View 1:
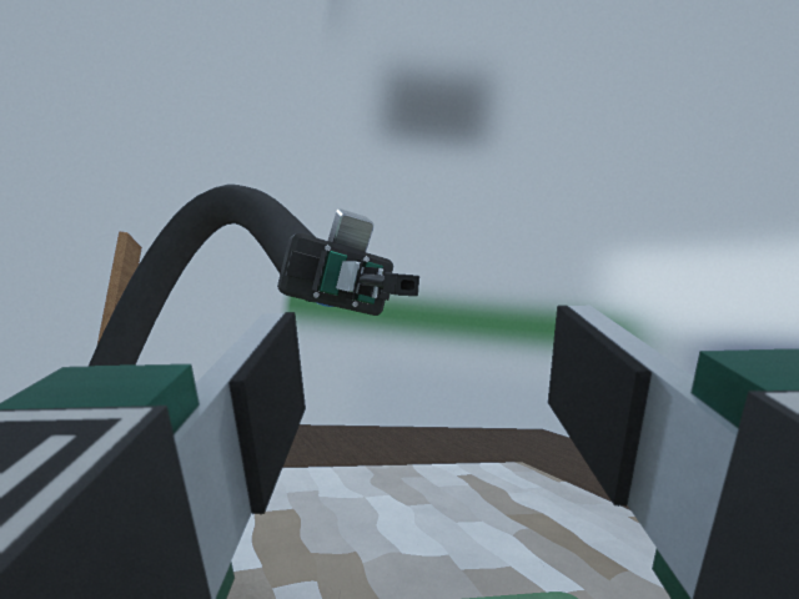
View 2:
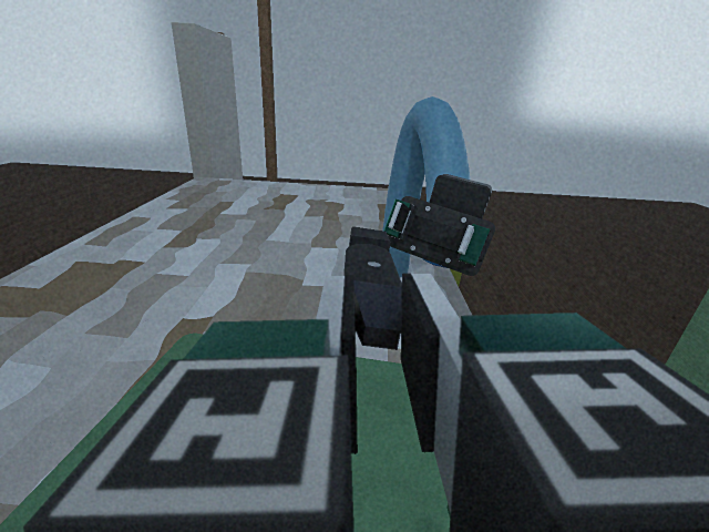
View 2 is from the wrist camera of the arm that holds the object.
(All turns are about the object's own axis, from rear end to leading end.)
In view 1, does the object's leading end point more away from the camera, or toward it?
toward

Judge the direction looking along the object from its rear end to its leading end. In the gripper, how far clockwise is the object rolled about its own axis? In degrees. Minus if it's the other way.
10

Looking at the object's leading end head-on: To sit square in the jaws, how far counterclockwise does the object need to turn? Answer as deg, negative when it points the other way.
-10
